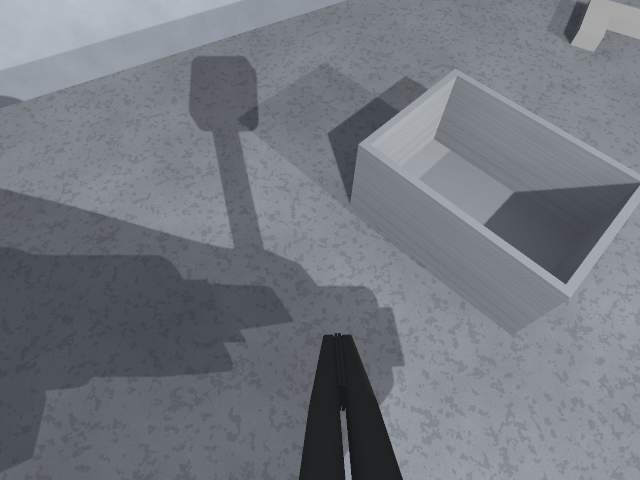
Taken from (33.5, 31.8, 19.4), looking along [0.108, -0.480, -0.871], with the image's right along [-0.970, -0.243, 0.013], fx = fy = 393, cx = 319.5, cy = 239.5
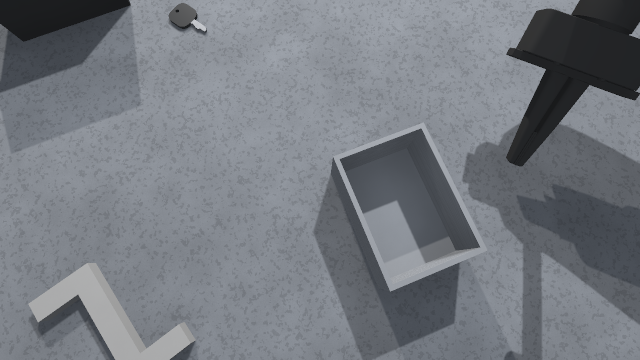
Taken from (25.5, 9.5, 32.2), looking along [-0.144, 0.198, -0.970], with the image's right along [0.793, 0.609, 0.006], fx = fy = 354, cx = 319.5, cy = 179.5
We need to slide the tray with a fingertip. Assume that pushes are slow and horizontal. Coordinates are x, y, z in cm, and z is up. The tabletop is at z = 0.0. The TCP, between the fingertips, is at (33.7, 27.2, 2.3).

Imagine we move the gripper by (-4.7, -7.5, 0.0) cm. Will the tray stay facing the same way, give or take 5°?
Yes.

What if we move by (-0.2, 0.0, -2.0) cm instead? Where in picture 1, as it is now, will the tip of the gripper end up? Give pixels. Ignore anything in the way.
(338, 356)

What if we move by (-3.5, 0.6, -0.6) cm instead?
(411, 381)

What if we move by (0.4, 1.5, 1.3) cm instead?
(319, 371)

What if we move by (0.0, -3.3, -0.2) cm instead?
(352, 279)

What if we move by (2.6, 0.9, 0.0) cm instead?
(274, 349)

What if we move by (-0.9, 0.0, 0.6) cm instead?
(358, 345)

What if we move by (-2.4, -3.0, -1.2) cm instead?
(396, 303)
